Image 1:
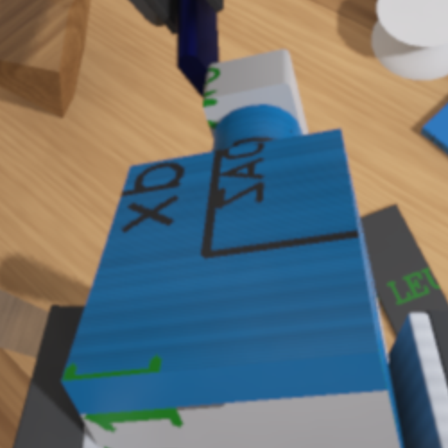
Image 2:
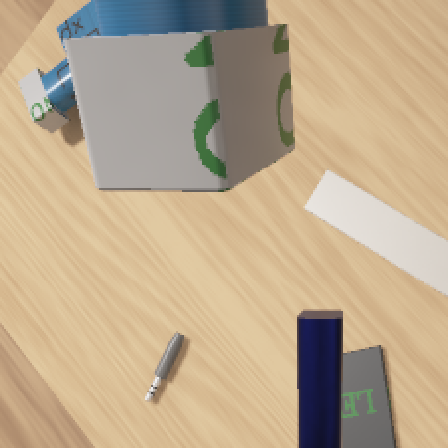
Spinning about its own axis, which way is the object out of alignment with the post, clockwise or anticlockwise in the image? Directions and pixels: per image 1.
It's out clockwise.
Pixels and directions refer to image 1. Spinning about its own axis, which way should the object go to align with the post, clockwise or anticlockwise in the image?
It should go anticlockwise.
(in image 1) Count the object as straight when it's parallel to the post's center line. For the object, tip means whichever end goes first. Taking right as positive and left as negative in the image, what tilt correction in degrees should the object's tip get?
-5°
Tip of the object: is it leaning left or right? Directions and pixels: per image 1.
Right.
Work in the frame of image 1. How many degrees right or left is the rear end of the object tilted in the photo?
5° left.
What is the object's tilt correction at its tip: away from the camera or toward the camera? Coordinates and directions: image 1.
The tip needs 16° toward the camera.
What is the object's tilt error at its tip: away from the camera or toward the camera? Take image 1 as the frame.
The tip is off by 16° away from the camera.
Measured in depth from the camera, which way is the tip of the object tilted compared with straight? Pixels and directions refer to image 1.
Away from the camera
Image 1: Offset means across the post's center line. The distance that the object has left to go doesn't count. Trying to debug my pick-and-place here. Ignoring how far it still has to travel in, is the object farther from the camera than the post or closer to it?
Closer
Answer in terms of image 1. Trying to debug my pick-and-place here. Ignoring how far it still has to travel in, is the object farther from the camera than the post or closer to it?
Closer
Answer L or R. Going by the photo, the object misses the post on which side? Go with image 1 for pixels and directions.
R
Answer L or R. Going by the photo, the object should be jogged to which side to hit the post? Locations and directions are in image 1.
L
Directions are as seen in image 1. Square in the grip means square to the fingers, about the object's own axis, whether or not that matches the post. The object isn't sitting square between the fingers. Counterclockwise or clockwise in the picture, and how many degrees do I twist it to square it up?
Clockwise, 17°
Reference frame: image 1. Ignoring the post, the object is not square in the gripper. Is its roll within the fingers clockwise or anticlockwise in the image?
Anticlockwise
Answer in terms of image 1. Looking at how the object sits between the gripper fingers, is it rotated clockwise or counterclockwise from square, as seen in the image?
Counterclockwise
